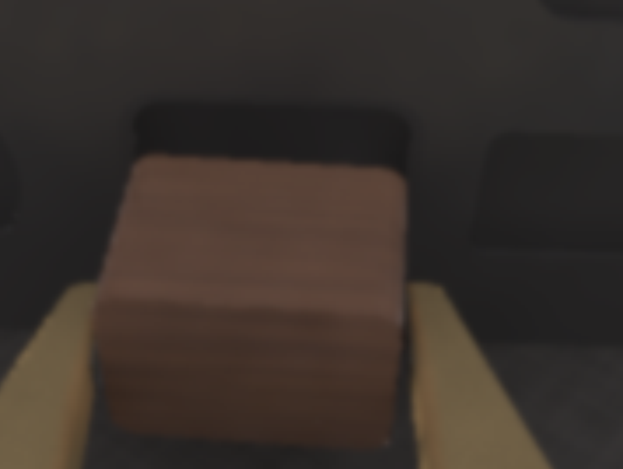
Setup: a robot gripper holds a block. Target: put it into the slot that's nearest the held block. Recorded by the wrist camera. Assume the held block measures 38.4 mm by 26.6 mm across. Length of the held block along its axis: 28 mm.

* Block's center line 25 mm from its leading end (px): (249,361)
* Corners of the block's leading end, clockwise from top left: (130,154), (408,169), (395,307), (148,290)
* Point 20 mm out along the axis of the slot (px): (269,276)
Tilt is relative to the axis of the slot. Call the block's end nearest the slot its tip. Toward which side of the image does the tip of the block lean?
Right
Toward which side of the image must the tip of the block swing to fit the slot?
Left
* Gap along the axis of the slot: 8.4 mm
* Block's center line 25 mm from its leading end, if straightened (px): (268,355)
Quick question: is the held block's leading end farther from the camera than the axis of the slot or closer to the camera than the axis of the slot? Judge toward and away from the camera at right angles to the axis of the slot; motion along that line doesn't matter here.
Farther
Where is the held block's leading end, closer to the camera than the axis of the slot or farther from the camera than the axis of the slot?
Farther
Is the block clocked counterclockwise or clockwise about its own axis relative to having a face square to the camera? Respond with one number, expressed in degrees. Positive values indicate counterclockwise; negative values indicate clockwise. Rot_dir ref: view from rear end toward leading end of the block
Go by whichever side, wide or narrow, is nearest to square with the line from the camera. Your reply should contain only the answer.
7.6
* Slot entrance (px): (270,188)
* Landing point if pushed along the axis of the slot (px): (270,199)
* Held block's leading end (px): (269,234)
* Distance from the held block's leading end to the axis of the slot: 2.0 mm
